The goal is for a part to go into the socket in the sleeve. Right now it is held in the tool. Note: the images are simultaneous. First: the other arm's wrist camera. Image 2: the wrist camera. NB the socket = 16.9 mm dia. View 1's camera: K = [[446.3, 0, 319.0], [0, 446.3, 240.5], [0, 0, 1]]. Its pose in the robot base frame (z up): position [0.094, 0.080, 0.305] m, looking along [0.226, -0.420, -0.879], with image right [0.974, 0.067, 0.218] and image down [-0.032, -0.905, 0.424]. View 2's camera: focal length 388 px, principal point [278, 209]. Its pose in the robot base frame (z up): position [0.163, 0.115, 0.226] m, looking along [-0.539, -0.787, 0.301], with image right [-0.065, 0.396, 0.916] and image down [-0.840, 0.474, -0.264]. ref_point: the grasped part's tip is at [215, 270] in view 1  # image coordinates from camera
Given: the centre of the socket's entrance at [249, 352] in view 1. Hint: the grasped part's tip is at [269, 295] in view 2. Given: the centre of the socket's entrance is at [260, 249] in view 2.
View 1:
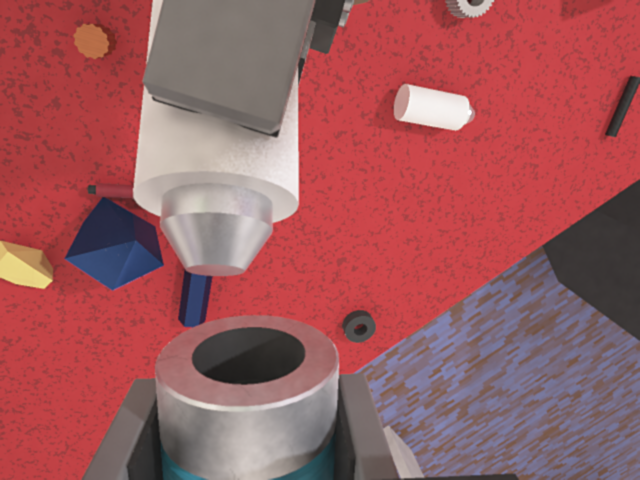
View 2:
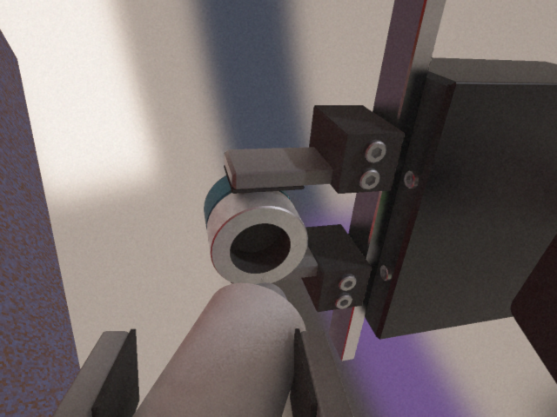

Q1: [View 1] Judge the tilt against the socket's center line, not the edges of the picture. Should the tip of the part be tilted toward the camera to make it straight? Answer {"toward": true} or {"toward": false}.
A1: {"toward": false}

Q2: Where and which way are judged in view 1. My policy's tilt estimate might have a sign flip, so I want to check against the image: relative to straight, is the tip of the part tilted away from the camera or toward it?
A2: The tip is tilted toward the camera.
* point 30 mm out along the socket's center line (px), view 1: [247, 149]
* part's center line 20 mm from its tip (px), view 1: [221, 142]
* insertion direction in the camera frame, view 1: [-0.03, 0.96, 0.27]
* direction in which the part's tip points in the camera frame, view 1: [0.01, 0.96, -0.26]
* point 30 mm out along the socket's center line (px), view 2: [290, 336]
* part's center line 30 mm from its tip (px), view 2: [218, 402]
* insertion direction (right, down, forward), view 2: [-0.24, -0.51, 0.83]
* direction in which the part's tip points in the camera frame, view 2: [0.29, -0.47, 0.83]
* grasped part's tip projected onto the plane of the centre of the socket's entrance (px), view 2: [259, 263]
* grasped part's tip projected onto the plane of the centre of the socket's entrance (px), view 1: [218, 352]
